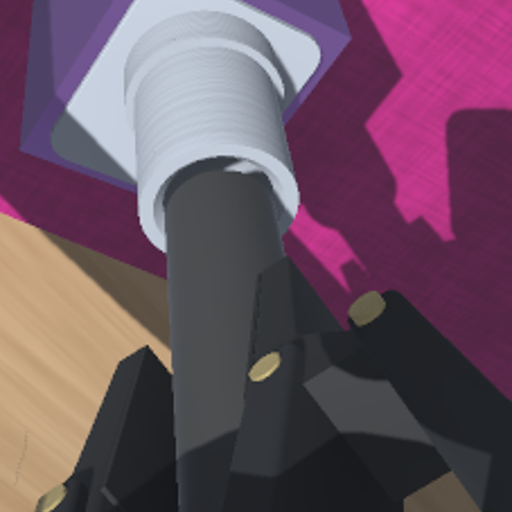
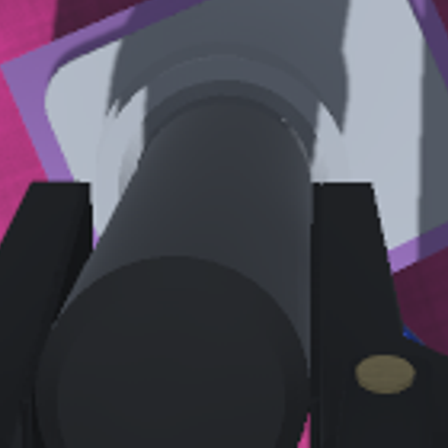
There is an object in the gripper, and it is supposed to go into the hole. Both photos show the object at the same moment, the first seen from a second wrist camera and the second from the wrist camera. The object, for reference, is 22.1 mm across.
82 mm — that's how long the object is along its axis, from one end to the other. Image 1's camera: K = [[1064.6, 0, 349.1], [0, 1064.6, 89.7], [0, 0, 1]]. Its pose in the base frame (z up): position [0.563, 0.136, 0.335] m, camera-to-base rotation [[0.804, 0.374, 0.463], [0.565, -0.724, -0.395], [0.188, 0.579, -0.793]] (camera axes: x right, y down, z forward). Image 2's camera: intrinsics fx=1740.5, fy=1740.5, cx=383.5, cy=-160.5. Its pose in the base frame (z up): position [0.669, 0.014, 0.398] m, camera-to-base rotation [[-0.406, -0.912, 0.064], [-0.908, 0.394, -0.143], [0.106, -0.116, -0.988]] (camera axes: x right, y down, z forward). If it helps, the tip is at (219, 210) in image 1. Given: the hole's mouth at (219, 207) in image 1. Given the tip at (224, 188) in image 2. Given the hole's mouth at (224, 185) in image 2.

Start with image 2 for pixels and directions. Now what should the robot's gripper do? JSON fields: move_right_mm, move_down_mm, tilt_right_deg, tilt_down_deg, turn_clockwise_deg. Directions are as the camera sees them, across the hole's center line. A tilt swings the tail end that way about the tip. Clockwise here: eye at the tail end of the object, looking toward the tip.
{"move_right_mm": 0.0, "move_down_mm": -0.2, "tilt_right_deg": 4, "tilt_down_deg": -7, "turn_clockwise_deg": 0}
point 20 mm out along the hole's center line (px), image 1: (229, 277)
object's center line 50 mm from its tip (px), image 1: (242, 385)
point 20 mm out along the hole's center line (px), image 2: (226, 199)
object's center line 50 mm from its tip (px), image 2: (198, 292)
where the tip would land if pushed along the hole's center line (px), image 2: (224, 187)
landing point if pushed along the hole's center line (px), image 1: (219, 206)
